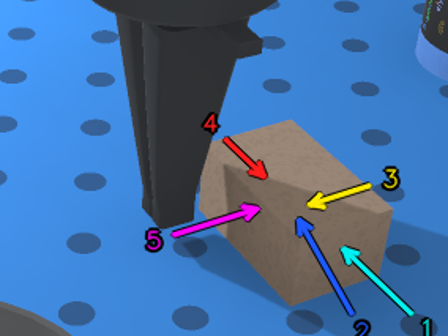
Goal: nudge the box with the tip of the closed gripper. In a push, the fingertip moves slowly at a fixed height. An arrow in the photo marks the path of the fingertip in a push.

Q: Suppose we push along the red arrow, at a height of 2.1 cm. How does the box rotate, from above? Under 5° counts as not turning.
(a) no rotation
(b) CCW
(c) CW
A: a
